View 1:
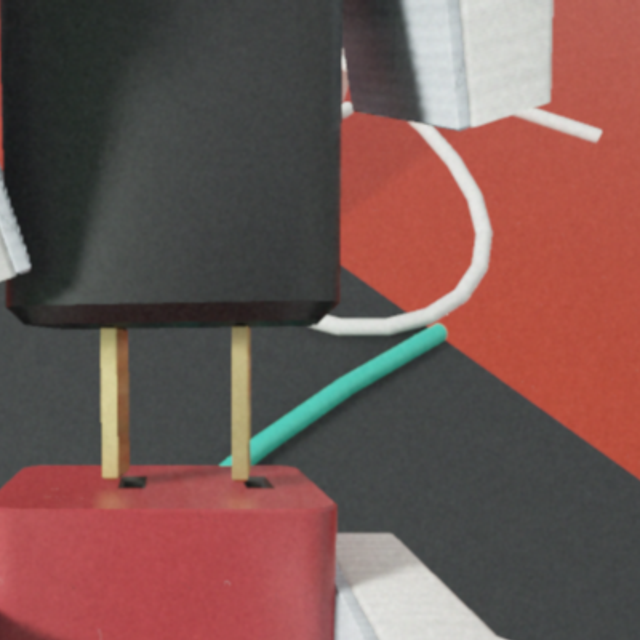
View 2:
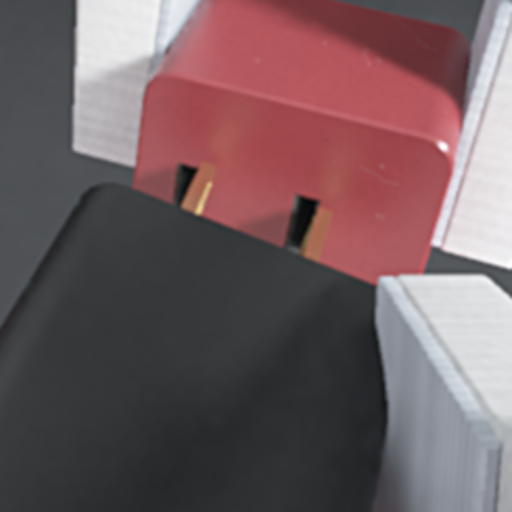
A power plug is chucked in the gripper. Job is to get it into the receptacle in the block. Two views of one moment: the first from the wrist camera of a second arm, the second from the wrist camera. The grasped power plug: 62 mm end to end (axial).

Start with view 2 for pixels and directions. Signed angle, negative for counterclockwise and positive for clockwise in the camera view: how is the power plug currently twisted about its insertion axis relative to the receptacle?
8.5°
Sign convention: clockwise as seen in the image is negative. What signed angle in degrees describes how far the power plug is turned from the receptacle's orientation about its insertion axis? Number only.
-8.5
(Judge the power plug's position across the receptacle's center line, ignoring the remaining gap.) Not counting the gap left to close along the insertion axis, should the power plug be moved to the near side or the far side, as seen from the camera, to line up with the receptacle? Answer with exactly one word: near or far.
far
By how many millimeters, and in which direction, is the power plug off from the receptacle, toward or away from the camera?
1.7 mm toward the camera
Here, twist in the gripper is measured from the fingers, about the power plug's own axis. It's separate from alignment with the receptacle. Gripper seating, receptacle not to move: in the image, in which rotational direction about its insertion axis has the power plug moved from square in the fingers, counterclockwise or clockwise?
Clockwise
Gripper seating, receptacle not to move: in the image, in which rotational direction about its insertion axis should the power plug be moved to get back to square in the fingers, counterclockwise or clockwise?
Counterclockwise
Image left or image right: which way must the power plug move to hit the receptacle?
Image left
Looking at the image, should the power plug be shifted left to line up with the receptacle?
Yes
